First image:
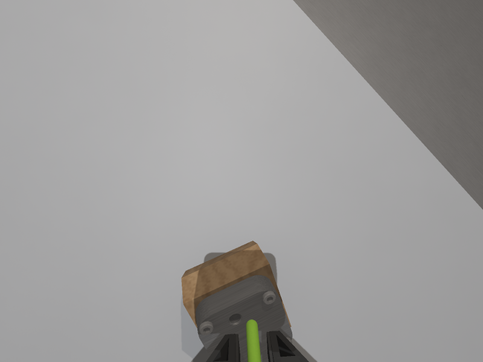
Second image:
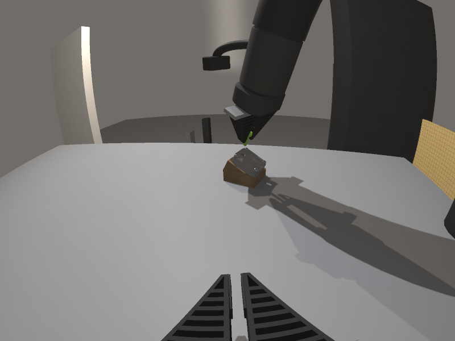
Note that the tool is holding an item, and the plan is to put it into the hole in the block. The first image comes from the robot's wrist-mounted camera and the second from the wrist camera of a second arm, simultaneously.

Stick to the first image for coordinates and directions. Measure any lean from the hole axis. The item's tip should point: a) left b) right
a

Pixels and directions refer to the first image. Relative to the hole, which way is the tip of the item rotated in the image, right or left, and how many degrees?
Right, 13.4 degrees

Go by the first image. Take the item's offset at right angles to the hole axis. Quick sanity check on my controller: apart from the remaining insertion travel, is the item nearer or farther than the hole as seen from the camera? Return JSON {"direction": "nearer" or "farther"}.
{"direction": "nearer"}

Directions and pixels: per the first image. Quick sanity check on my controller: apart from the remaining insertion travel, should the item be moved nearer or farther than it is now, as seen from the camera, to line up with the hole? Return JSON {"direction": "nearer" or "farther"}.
{"direction": "farther"}

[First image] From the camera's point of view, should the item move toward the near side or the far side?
Toward the far side.

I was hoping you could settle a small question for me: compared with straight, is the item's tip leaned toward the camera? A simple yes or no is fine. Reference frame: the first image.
No

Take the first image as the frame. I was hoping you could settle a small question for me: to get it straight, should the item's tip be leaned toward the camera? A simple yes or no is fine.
Yes

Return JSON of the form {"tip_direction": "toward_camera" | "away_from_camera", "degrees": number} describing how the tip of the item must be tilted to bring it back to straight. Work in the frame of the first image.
{"tip_direction": "toward_camera", "degrees": 4.3}

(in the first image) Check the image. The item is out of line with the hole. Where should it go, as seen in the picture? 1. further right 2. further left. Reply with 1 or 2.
2

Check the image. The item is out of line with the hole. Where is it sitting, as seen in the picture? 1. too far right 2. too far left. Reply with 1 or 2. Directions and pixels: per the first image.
1
